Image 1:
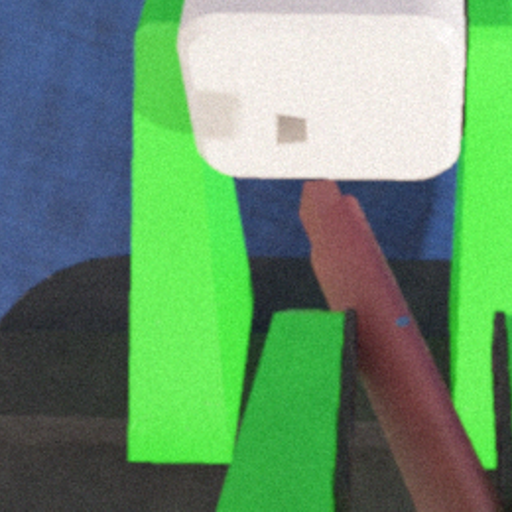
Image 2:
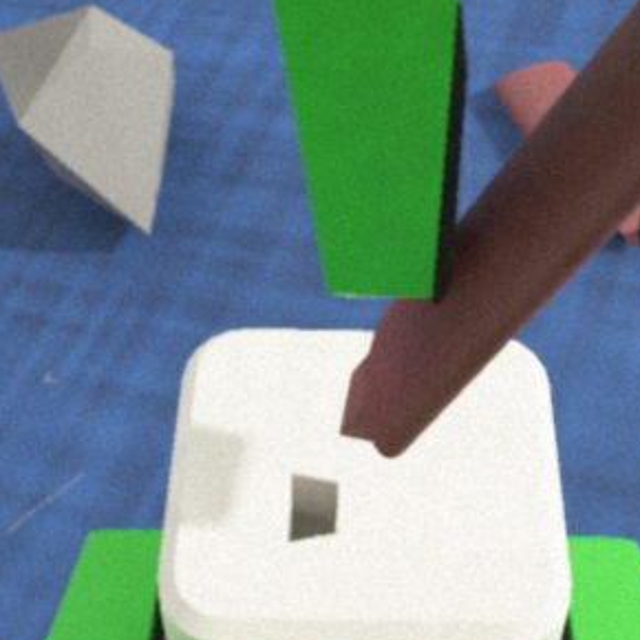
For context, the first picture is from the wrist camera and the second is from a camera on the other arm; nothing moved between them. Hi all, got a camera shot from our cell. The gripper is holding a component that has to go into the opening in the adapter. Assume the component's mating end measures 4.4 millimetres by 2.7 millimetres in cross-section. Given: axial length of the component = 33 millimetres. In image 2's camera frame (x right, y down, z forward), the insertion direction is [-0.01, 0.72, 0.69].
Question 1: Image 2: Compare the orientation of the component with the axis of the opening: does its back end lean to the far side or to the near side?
near side

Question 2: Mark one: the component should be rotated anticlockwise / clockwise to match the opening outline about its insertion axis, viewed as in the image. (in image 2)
anticlockwise

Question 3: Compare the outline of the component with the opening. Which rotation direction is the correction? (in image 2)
Counterclockwise

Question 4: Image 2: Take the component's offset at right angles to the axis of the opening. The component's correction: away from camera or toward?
Toward the camera.

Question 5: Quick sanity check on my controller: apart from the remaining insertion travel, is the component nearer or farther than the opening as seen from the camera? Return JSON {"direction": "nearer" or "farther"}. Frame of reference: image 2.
{"direction": "farther"}

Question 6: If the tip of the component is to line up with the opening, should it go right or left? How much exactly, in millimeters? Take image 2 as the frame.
3.0 mm left

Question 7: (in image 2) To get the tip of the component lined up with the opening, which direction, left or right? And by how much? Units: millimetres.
3.0 mm left
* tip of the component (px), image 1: (316, 193)
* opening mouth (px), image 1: (289, 130)
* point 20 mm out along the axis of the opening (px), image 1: (268, 339)
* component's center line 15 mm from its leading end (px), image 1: (386, 349)
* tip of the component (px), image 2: (363, 414)
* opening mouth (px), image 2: (312, 506)
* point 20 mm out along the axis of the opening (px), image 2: (309, 295)
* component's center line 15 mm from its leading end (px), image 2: (493, 265)
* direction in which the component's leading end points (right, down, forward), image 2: [-0.43, 0.63, 0.65]
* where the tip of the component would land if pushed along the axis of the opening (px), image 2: (361, 486)
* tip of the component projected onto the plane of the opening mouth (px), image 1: (321, 120)

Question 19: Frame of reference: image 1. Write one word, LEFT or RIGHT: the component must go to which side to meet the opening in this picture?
LEFT

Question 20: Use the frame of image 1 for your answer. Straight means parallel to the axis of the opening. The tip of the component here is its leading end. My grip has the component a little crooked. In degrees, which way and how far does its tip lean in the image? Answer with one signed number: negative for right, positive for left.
25°

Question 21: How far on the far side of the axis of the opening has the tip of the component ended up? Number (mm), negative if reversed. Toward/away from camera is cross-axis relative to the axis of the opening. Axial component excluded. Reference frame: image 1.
-1.8
